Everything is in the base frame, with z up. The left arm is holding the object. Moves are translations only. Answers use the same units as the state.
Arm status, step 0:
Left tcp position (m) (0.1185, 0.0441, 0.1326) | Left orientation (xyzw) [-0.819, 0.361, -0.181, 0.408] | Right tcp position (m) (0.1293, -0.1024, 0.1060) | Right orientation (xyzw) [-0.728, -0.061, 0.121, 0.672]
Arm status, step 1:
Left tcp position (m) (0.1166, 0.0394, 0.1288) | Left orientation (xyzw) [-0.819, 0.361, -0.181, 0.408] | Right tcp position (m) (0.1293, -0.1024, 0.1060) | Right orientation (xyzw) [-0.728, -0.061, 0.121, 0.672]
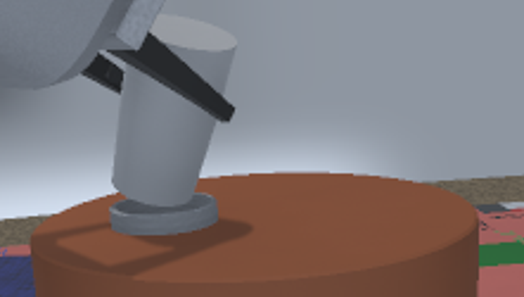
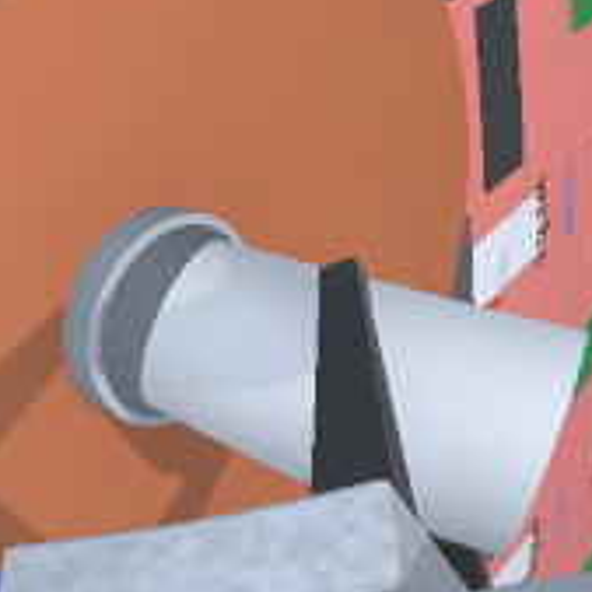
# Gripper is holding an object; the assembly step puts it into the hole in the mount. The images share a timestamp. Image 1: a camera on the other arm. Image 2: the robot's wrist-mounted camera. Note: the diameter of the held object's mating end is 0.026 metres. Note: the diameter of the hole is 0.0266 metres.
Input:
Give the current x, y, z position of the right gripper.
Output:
(0.1293, -0.1024, 0.1060)

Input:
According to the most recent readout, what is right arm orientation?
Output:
[-0.728, -0.061, 0.121, 0.672]
